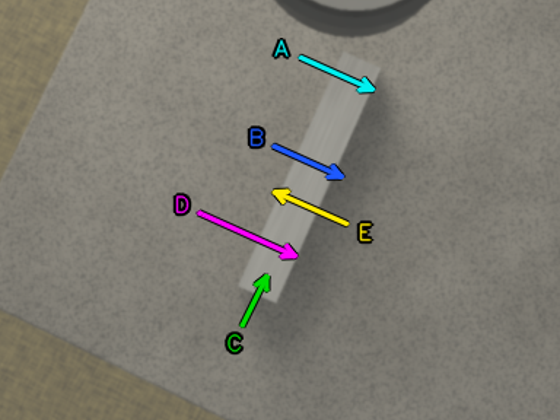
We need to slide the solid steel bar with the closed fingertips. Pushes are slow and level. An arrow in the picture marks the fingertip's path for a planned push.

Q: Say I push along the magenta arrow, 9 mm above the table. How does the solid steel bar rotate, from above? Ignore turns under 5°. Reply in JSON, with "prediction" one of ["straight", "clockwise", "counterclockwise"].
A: {"prediction": "counterclockwise"}
